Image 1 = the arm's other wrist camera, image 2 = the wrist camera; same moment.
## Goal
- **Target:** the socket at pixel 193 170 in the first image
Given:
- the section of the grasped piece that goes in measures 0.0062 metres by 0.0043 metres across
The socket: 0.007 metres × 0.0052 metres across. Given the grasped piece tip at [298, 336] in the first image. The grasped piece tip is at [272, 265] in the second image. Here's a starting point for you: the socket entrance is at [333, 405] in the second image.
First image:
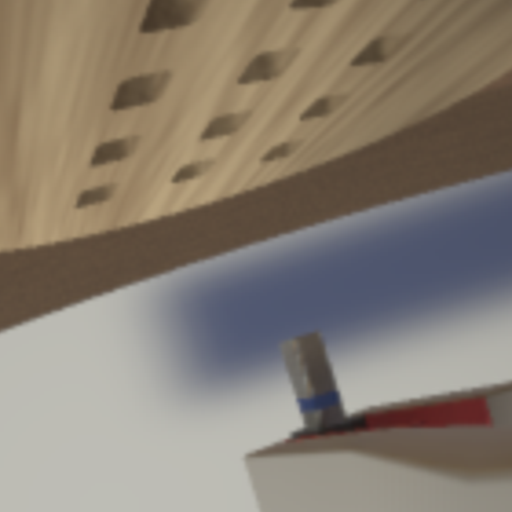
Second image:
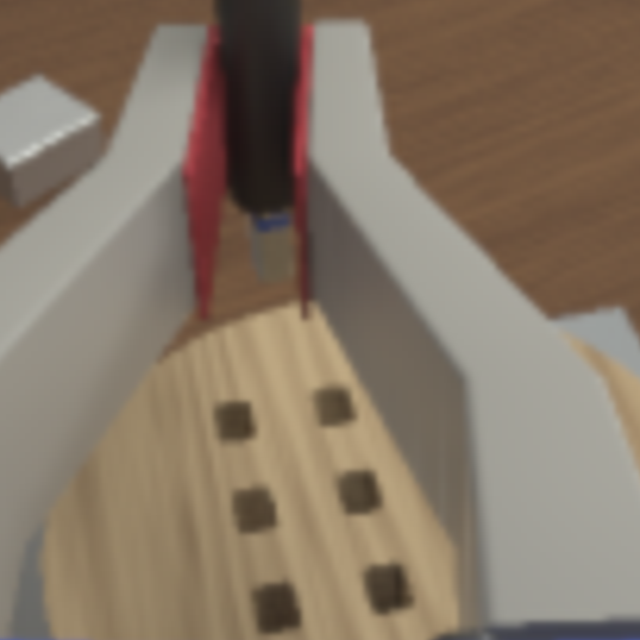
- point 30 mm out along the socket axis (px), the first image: [270, 390]
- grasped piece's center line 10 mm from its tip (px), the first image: [322, 409]
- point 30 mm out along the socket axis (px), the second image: [330, 230]
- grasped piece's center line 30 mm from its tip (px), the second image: [258, 48]
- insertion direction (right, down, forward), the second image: [0.01, 0.80, 0.59]
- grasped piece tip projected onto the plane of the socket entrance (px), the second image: [280, 405]
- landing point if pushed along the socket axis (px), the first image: [236, 164]
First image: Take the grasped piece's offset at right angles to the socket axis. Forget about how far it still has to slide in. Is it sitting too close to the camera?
No
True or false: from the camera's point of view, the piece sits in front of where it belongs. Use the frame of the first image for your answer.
False
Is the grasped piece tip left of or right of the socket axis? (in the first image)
right
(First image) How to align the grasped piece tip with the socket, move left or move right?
left
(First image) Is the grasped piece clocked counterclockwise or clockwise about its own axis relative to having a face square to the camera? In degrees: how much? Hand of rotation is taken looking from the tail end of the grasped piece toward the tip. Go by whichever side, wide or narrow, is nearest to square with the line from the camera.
Can't tell exactly from this view: probably between 46° clockwise and 9° clockwise. A closer look or another angle would help.
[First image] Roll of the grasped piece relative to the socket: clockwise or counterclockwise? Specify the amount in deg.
Unclear from this view: somewhere between 11° clockwise and 26° counterclockwise. A closer look or another angle would help.
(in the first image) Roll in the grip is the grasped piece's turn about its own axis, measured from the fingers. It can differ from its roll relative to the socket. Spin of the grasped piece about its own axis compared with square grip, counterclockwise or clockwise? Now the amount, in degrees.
Unclear from this view: probably between 4° clockwise and 33° counterclockwise. I'd look again from closer, or from another side.
